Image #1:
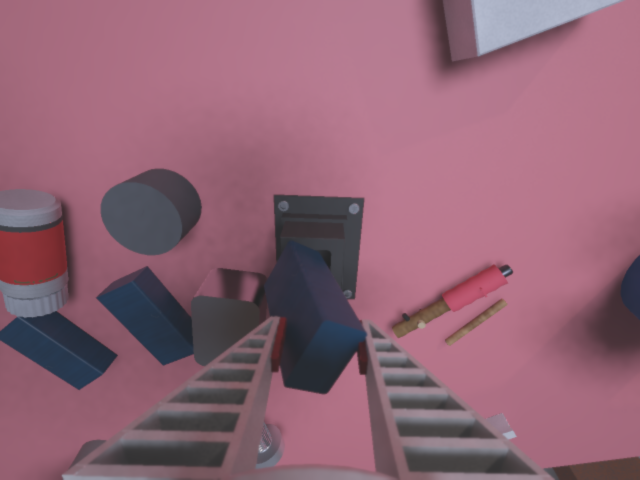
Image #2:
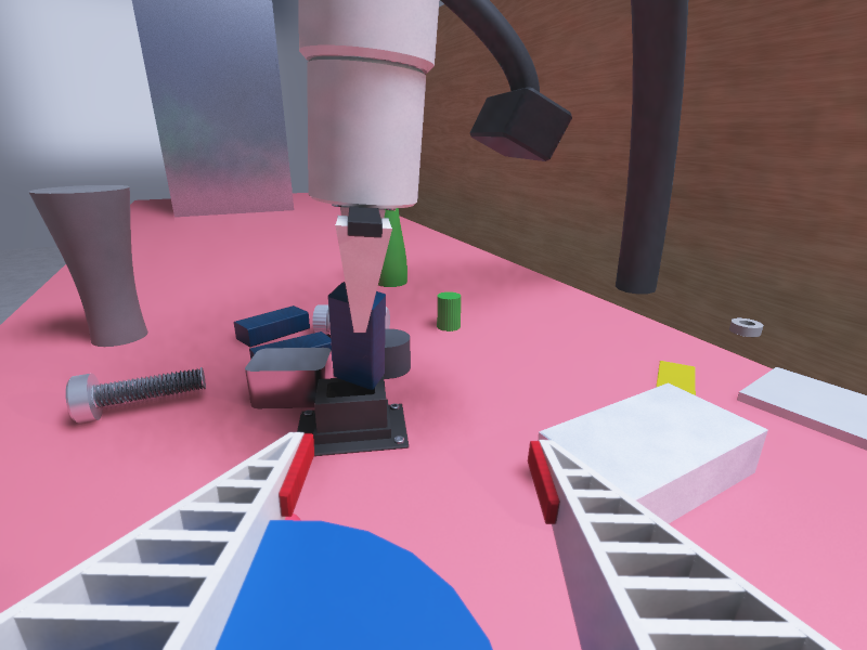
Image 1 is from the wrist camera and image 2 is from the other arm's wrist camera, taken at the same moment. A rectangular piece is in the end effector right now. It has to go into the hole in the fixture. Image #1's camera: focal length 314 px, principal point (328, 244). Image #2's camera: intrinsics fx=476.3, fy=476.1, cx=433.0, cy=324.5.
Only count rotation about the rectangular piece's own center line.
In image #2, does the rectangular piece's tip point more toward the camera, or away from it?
Away
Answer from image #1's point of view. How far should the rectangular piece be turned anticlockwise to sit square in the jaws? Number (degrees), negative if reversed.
28.9
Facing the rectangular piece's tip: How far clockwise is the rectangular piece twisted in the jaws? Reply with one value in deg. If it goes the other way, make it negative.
-28.9
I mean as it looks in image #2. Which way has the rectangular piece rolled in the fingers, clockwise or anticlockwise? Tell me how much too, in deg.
Clockwise, 28.9°
